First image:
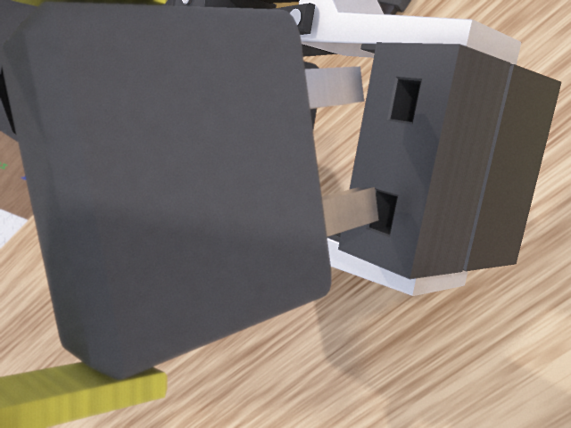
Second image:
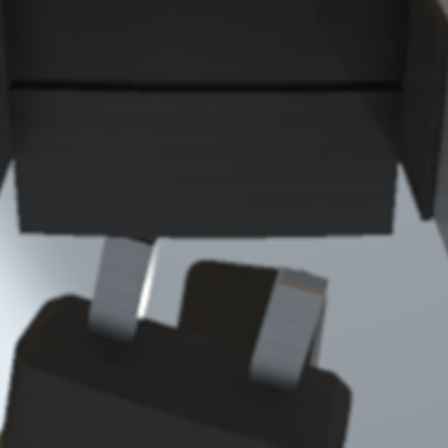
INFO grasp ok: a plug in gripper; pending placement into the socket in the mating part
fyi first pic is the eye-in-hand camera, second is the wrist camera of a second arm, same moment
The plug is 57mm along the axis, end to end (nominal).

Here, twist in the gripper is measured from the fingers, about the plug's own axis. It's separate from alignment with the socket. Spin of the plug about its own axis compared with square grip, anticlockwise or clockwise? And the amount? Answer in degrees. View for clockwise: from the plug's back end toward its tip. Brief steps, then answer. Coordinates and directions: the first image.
Across its tip, its midline runs from [354, 68] to [372, 219]
Square in the fingers, that would run from [352, 68] to [373, 219]
So it's rolled about 1° clockwise
So: Clockwise, 1 degree

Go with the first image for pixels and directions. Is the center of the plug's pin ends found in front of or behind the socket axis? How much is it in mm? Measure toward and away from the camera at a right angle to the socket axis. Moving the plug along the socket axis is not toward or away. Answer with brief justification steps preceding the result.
The first image: tip at [363, 145], socket at [392, 157]
The second image: tip at [218, 254], socket at [205, 198]
Let g be the gap along the axis, d the offset away from the first image's camera, and s the offset downward in the first image
s ≈ -1.7 mm
In the first image it looks 5.6 mm out along the axis: 0.61 g + 0.79 d + 0.01 s = 5.6
In the second image it looks 7.1 mm out along the axis: 0.87 g + 0.49 d - 0.04 s = 7.1
Solving: g = 7.2 mm, d = 1.5 mm
So: Behind, 1.5 mm

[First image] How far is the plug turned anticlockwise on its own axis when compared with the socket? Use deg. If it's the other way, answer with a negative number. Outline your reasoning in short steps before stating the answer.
Across its tip, its midline runs from [354, 68] to [372, 219]
Matched to the socket, that would run from [367, 66] to [359, 216]
So it's rolled about 13° anticlockwise
So: 13

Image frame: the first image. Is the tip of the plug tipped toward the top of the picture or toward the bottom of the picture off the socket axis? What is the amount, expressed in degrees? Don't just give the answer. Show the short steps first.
Tip at [363, 145]
50 mm back along its center line: [103, 193]
If it were straight, that would be at [103, 114]
The difference has a component of 79.4 px toward the bottom of the picture
At about 7.81 px/mm, that's 79.4 / 7.81 = 10.2 mm
Its back end leans asin(10.2 / 50) = 12° that way, so its tip points toward the top of the picture
So: Up, 12 degrees

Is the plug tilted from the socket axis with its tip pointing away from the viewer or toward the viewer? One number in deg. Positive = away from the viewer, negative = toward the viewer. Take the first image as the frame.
-1

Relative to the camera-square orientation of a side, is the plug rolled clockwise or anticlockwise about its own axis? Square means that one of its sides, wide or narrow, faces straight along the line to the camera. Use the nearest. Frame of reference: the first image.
Clockwise
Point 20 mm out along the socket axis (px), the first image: [319, 150]
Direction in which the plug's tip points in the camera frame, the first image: [0.77, -0.20, 0.61]
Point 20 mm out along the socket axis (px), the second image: [205, 326]
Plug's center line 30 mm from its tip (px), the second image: [173, 423]
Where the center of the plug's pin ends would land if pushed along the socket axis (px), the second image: [218, 205]
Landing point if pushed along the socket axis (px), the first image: [387, 148]

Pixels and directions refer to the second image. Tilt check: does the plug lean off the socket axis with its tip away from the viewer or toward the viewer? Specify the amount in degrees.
0 degrees

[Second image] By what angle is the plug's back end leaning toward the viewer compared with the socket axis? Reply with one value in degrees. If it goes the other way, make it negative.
0
